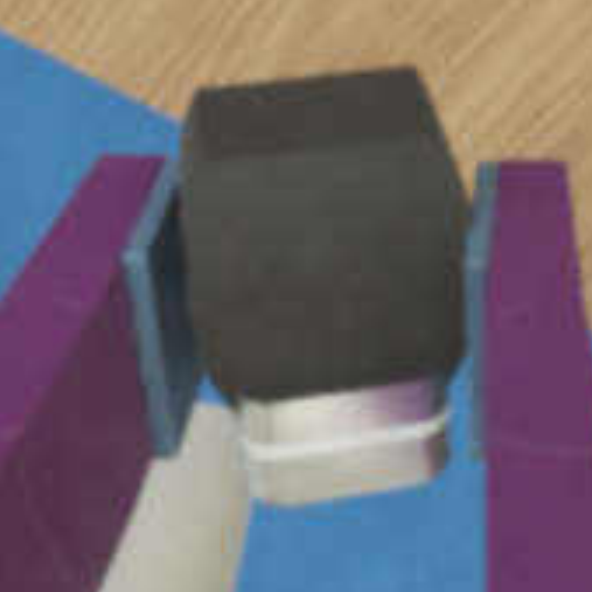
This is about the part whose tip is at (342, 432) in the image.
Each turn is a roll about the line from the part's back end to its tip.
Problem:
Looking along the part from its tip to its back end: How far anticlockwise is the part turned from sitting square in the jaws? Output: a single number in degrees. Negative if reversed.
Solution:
-15
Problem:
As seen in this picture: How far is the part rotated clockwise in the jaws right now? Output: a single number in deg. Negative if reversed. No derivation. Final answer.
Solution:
-15
